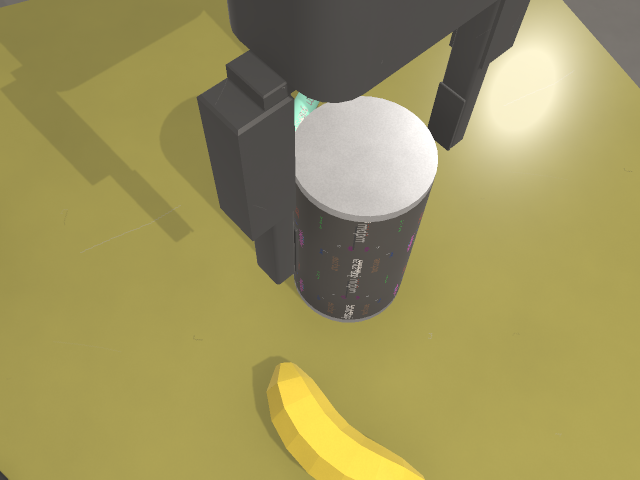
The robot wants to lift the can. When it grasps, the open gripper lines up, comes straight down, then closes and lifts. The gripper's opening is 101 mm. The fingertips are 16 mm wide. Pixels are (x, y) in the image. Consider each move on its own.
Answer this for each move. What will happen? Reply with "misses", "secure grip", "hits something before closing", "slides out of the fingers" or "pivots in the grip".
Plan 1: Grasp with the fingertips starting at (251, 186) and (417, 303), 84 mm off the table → slides out of the fingers
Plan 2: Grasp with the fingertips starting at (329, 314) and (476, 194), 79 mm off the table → slides out of the fingers
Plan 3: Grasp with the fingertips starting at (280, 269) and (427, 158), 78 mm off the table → secure grip
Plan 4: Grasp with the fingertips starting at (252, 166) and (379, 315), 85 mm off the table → slides out of the fingers
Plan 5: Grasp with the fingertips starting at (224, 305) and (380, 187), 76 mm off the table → hits something before closing
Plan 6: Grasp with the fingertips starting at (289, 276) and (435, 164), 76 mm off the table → secure grip
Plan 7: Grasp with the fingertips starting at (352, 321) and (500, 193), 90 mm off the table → misses
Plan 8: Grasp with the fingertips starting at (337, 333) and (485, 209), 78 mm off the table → misses
